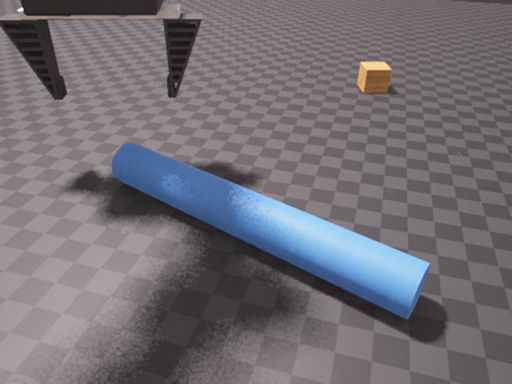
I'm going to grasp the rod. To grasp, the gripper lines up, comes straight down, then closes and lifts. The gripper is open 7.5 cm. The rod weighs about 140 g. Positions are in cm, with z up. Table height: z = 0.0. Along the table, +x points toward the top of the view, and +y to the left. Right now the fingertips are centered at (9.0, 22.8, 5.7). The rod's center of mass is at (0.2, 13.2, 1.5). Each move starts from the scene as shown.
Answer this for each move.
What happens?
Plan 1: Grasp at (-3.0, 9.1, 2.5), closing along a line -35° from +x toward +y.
It slips out of the fingers as they lift.
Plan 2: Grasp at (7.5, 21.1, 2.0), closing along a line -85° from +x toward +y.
It slips out as the fingers close.
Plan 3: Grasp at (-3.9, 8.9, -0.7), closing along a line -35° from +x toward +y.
A finger hits the table on the way in.
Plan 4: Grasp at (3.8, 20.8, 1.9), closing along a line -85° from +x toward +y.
A finger hits the rod on the way in.
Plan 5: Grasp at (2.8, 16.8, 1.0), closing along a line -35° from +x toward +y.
It's held firmly, and lifts cleanly.
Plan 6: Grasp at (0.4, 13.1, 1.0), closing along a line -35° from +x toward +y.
It's held firmly, and lifts cleanly.
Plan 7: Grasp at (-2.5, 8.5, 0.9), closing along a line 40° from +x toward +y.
A finger hits the rod on the way in.
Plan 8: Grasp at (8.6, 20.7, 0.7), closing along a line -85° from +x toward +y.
The fingers miss it, and close on air.
